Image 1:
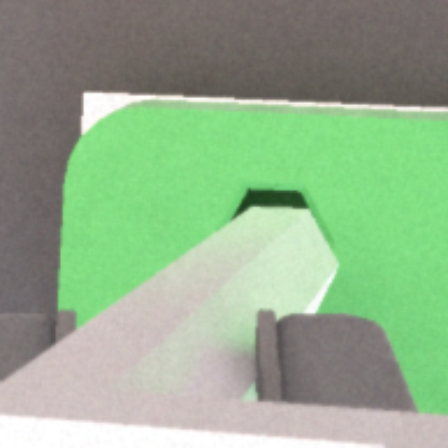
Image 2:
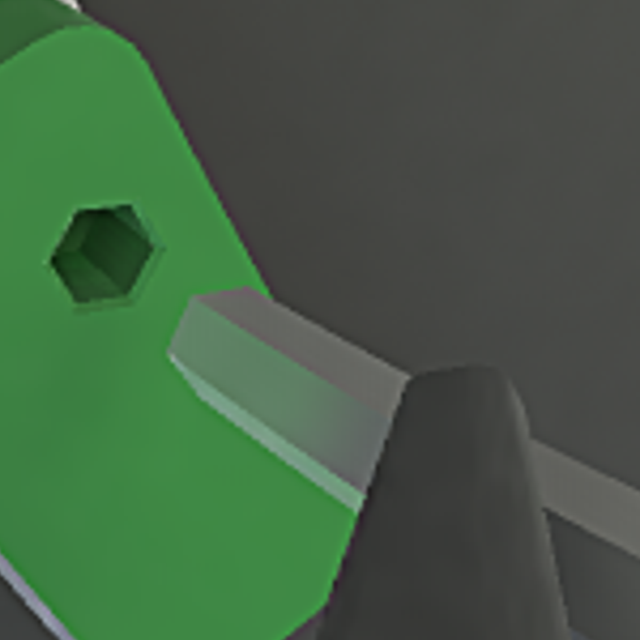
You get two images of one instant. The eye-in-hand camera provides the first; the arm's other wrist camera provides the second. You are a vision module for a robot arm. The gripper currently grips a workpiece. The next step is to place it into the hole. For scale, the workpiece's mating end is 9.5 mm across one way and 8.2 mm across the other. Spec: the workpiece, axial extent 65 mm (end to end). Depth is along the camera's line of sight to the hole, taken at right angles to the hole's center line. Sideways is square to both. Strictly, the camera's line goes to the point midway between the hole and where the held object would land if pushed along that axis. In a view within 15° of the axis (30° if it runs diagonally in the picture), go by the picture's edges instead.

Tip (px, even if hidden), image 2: (220, 339)
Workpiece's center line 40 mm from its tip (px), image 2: (538, 536)
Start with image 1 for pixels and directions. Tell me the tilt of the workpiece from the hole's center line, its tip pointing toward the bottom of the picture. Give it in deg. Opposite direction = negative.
0
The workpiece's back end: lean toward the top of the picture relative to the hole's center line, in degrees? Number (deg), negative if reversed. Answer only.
0
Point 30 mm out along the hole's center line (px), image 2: (295, 414)
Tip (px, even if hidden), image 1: (282, 261)
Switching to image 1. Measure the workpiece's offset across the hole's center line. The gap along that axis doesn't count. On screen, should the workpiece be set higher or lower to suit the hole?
lower
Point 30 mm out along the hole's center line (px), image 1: (273, 308)
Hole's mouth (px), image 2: (106, 257)
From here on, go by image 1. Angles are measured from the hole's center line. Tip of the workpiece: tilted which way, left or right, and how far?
10° to the right
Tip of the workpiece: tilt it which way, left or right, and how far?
10° to the left
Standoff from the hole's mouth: 17.4 mm
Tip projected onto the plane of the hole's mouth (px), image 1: (281, 228)
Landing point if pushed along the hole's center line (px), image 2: (120, 255)
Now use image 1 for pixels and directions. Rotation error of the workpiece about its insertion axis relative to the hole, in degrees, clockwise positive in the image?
-2
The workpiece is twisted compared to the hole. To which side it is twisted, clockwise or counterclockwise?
Counterclockwise
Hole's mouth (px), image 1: (273, 240)
